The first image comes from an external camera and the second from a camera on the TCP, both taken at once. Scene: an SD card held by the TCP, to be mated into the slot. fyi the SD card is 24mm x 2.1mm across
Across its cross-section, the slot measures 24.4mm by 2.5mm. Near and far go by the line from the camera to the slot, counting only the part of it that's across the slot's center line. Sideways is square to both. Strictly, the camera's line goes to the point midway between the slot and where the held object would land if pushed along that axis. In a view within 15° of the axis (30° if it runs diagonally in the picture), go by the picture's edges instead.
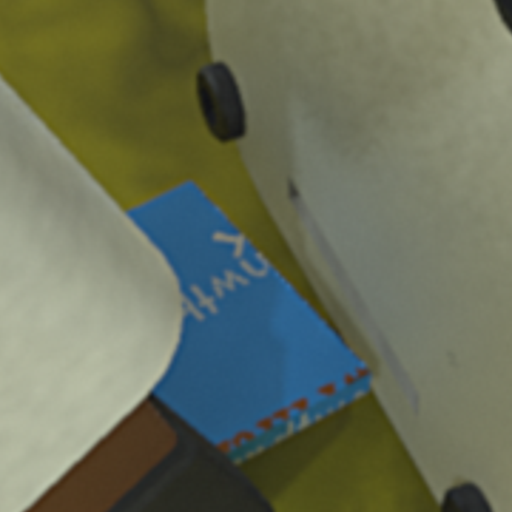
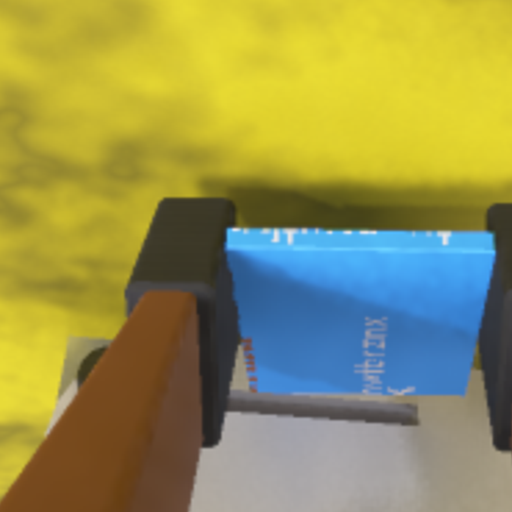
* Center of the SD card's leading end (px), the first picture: x=279, y=282
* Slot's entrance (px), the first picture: x=351, y=292
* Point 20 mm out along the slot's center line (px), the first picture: x=106, y=369
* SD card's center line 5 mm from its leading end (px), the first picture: x=226, y=309
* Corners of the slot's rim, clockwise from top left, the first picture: x=289, y=176, x=419, y=394, x=417, y=416, x=288, y=198
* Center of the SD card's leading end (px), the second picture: x=358, y=385
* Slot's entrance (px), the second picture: x=315, y=407
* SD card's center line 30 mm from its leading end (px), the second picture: x=360, y=250
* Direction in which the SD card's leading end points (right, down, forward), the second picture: [-0.02, 0.65, 0.76]
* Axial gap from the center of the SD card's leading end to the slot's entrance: 4.3 mm
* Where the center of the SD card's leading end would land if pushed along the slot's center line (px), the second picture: x=349, y=400
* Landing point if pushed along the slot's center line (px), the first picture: x=330, y=266

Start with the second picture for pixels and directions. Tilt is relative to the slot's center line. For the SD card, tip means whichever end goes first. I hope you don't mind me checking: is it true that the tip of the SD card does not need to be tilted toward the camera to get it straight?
No

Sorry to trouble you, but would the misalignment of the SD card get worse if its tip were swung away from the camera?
Yes

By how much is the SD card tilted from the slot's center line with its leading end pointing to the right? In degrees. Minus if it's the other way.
11.2

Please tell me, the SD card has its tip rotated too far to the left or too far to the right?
Too far to the right.

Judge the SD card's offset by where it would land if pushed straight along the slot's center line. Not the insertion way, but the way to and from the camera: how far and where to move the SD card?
2.8 mm closer to the camera

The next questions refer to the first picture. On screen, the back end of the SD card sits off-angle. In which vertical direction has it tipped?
Down

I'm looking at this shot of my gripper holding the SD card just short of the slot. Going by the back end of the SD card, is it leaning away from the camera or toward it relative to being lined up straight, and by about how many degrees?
Toward the camera, 8.3°

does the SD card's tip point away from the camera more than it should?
yes
